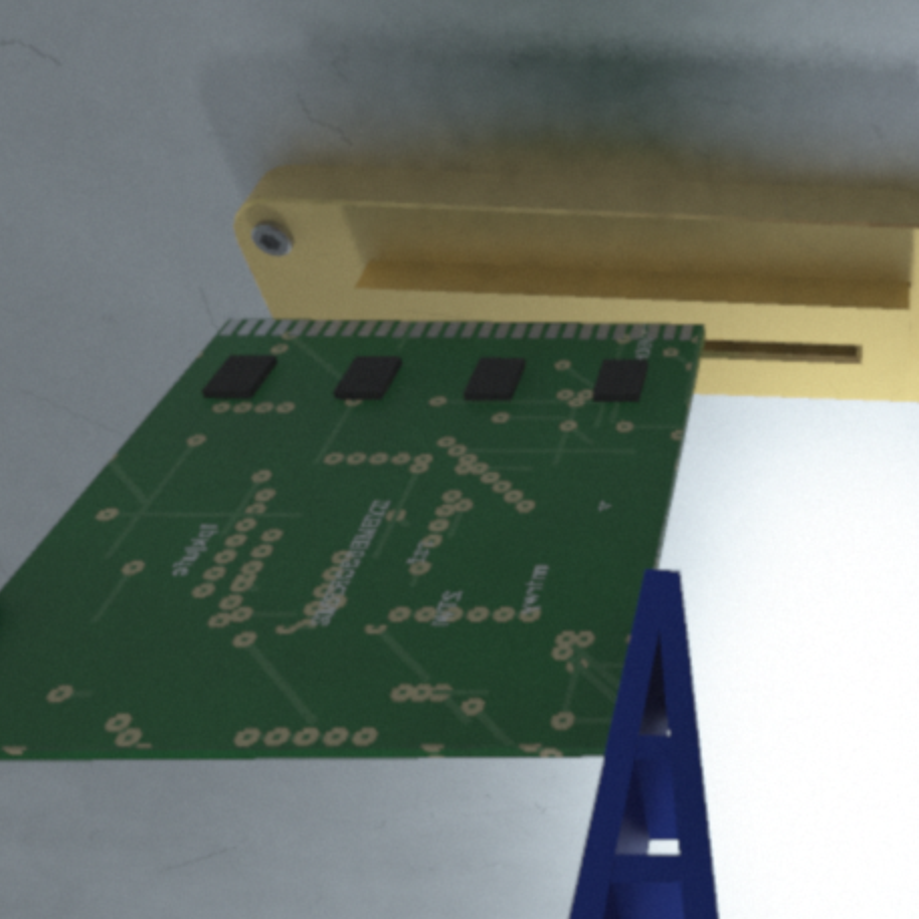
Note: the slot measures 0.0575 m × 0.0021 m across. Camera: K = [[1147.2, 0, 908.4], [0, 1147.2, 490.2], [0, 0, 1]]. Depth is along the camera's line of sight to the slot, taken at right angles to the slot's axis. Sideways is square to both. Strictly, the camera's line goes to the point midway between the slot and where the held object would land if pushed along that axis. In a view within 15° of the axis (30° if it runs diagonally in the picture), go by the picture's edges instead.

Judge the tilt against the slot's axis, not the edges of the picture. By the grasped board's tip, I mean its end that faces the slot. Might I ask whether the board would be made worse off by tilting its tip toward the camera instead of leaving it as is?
No
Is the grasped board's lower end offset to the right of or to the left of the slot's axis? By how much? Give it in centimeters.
Left, 2.04 cm
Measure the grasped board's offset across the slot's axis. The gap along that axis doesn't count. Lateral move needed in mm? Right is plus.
20.4 mm
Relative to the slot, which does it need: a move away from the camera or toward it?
away
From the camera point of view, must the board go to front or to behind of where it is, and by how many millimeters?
To behind, 1.2 mm
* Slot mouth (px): (641, 346)
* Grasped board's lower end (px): (471, 325)
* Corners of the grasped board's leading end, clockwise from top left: (237, 317), (698, 322), (699, 333), (241, 329)
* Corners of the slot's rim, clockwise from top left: (425, 332), (853, 348), (853, 360), (429, 344)
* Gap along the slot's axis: 0.80 cm
